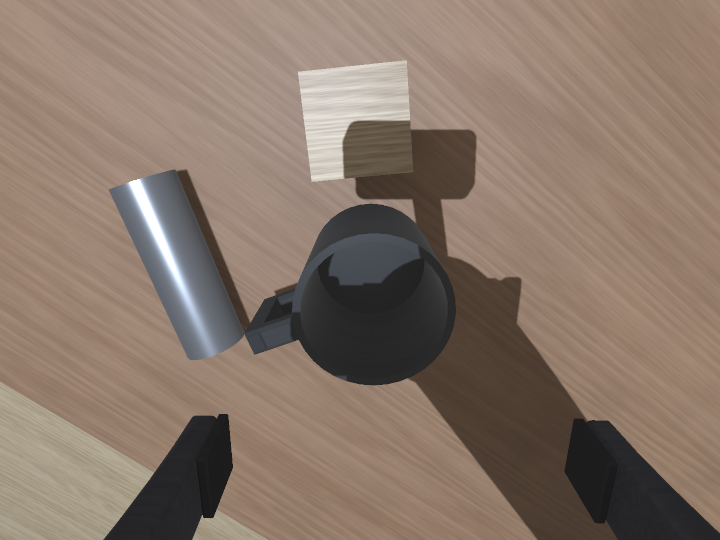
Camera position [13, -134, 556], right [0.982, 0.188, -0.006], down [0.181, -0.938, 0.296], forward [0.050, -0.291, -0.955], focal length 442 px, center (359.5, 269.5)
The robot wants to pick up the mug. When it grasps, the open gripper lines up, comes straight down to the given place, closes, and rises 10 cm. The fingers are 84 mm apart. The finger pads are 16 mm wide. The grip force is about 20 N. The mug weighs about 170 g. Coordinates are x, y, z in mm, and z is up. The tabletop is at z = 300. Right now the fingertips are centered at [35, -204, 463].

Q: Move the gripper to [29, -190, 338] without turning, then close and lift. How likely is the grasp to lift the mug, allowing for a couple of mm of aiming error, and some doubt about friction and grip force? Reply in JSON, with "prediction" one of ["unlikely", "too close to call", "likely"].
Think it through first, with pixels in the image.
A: Open fingertips: [291, 253] and [456, 254]
Their height above the table: 38 mm
Way in: clear.
The fingers overlap it by 41 mm from their tips.
Width at the pads: 67 mm
Once gripped, the pads press on it about 10° from head-on.
Weight: about 170 g
Center of mass: [360, 284], 19 mm horizontally from the middle of where it's gripped
The pads can hold that.
Answer: {"prediction": "likely"}
